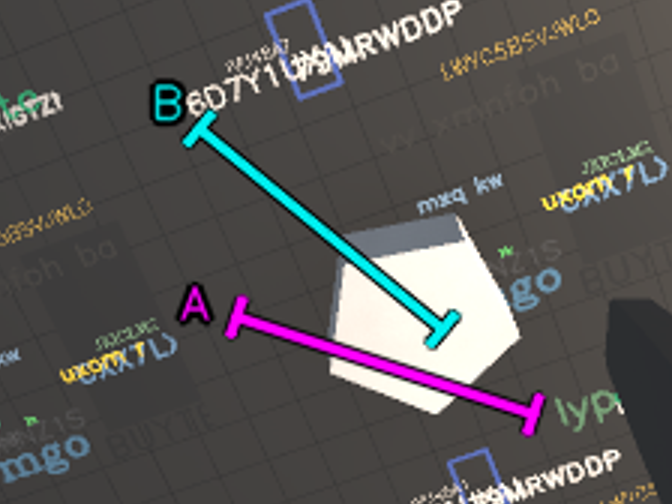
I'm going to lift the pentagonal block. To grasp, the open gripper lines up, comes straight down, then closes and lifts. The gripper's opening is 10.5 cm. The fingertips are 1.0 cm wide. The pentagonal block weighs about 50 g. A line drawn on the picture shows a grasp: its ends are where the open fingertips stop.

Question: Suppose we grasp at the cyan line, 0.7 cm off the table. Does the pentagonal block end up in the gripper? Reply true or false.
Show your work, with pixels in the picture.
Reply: Open fingertips: (199, 128) and (442, 329)
Way in: a finger hits the pentagonal block at (440, 360).
Answer: false
